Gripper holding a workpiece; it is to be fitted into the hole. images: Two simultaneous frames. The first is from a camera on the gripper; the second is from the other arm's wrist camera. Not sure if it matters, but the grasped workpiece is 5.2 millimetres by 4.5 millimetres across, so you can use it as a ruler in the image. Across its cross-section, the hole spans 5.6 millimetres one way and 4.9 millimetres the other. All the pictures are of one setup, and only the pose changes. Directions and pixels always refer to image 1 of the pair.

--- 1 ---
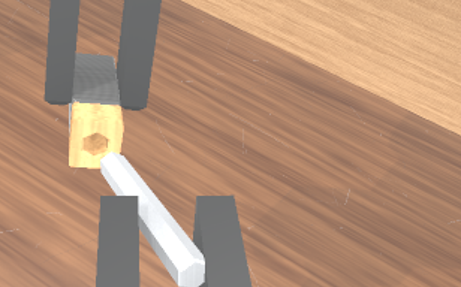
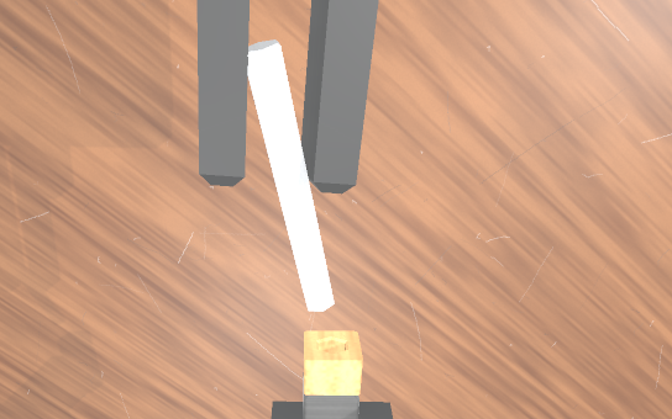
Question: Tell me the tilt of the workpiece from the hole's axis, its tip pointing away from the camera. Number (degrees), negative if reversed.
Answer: 10
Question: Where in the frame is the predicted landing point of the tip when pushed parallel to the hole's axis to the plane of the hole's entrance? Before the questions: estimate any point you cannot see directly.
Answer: (109, 137)

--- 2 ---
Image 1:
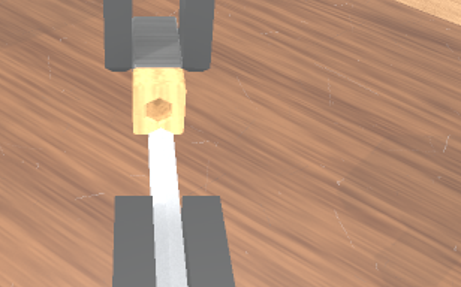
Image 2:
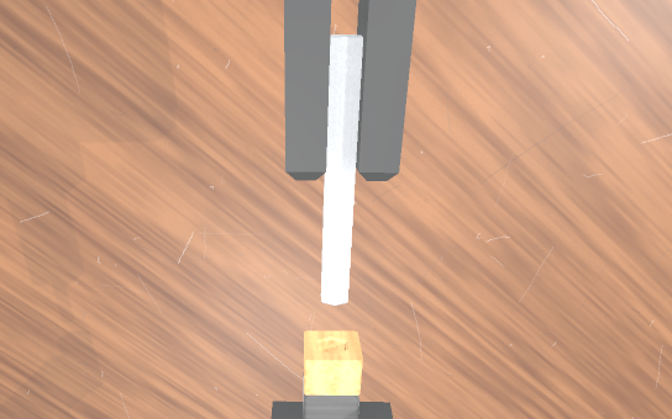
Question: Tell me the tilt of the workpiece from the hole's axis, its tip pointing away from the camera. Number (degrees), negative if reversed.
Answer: 0
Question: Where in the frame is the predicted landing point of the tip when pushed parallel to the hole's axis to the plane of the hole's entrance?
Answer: (158, 111)

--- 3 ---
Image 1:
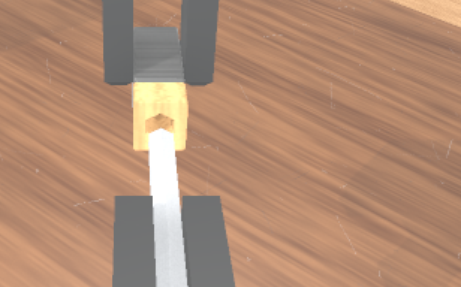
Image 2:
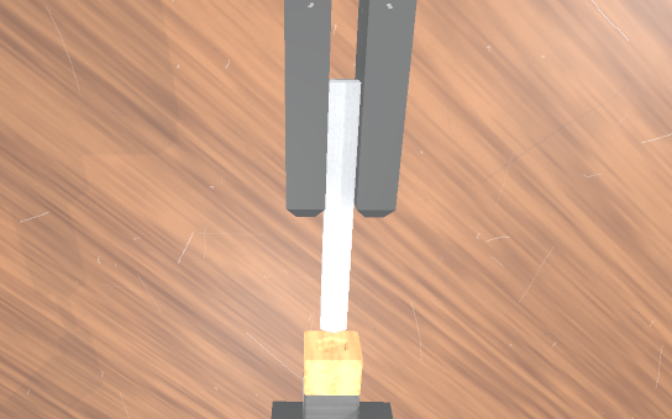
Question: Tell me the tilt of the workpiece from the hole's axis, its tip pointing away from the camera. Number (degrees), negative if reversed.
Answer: 0
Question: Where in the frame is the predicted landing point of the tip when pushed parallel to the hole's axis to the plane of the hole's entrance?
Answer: (159, 127)

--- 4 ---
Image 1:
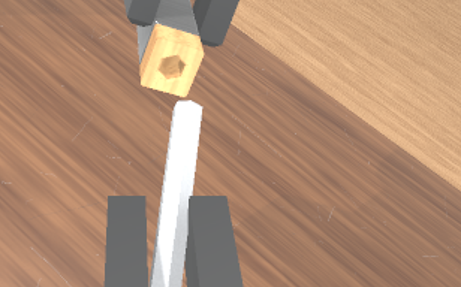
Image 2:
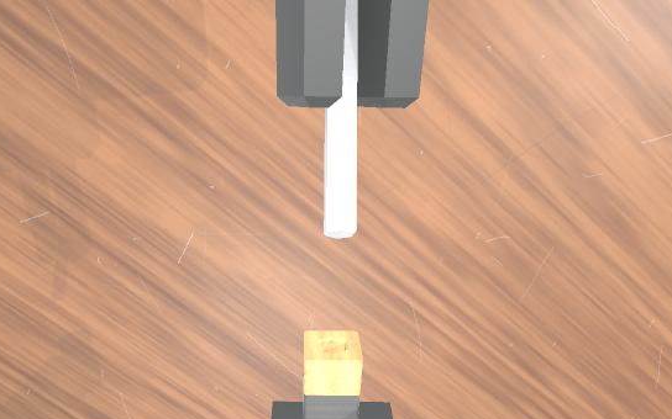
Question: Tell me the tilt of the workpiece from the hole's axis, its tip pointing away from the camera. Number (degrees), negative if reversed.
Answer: -29
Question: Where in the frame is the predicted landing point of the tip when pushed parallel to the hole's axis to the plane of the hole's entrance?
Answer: (177, 51)

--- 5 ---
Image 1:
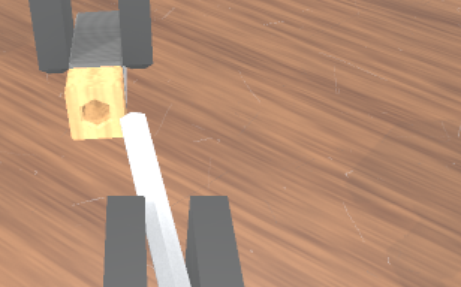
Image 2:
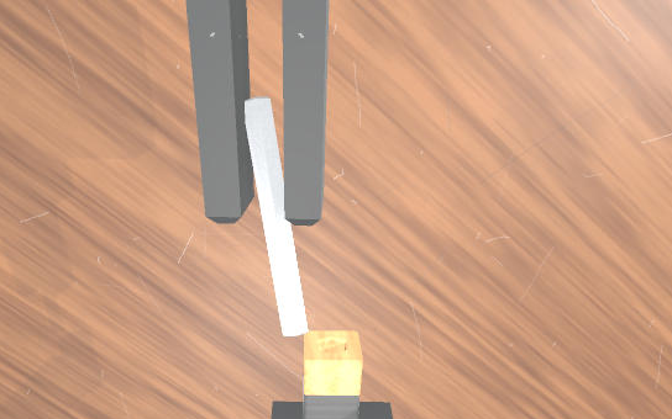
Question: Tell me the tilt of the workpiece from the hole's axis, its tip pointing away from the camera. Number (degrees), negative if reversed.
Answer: -15
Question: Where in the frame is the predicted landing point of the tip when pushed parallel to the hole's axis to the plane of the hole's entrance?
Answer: (132, 112)
